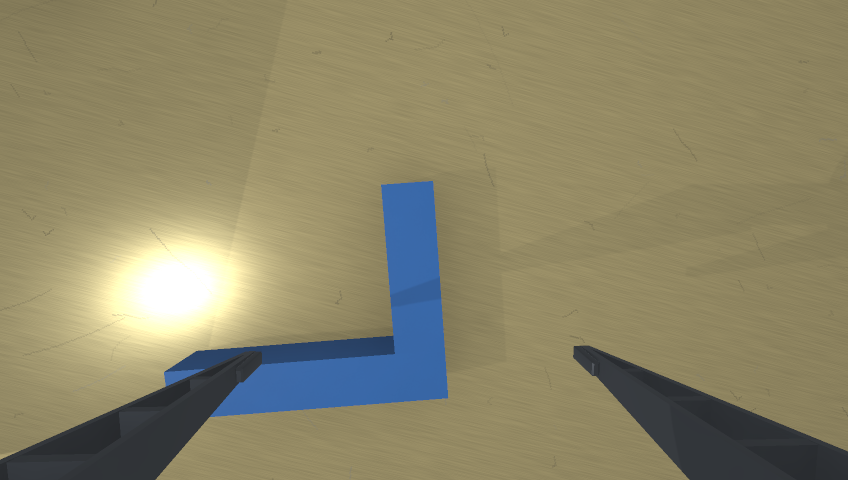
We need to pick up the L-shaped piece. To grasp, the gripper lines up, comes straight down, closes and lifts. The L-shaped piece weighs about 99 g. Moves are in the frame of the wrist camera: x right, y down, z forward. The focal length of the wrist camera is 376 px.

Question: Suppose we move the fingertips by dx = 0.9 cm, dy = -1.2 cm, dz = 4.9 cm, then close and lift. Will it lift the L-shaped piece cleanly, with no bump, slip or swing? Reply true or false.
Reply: true
